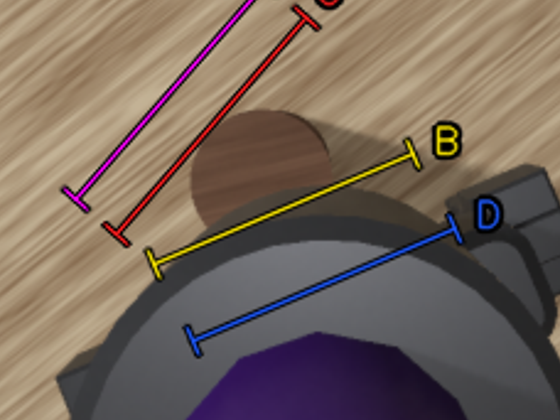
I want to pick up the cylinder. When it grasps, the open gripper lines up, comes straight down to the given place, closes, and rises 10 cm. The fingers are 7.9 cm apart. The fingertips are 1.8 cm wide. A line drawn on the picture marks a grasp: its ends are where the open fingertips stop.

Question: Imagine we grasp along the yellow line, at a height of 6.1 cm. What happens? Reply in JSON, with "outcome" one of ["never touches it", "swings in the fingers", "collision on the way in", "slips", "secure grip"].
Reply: {"outcome": "secure grip"}
